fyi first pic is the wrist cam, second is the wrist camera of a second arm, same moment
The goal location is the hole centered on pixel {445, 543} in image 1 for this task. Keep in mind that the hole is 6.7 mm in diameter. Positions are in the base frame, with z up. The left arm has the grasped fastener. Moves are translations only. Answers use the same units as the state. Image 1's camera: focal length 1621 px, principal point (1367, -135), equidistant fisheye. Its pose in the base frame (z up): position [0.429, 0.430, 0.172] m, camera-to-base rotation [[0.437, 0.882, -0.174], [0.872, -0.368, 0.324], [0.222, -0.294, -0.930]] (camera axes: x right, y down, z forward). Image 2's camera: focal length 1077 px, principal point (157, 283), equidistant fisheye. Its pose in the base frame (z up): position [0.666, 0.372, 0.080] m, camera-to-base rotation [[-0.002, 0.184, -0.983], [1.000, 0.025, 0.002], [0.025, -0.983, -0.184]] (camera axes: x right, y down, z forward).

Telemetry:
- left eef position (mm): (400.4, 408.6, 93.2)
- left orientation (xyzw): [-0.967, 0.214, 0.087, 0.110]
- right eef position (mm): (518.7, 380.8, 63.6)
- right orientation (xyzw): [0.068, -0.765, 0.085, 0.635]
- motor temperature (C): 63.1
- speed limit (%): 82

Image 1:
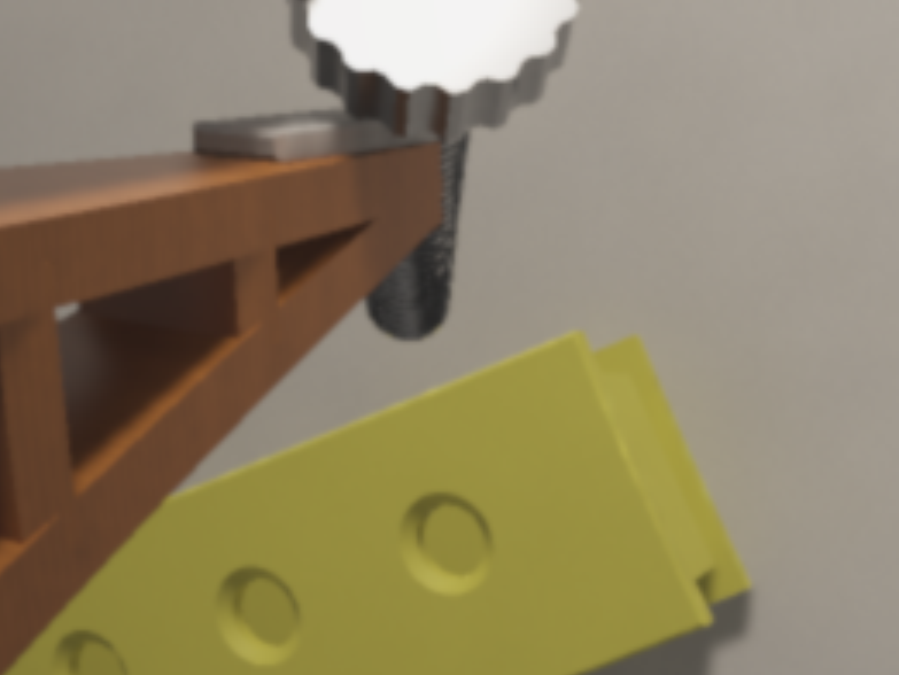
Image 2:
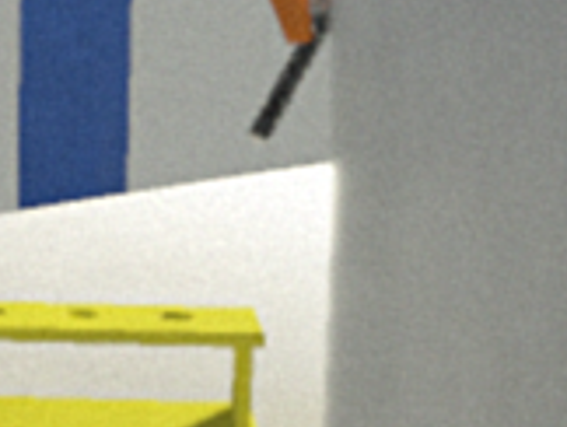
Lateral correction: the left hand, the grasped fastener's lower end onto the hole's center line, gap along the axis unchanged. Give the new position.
(414.7, 389.8, 93.2)
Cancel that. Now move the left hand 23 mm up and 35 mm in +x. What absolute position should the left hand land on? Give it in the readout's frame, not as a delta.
(435.4, 408.6, 116.2)
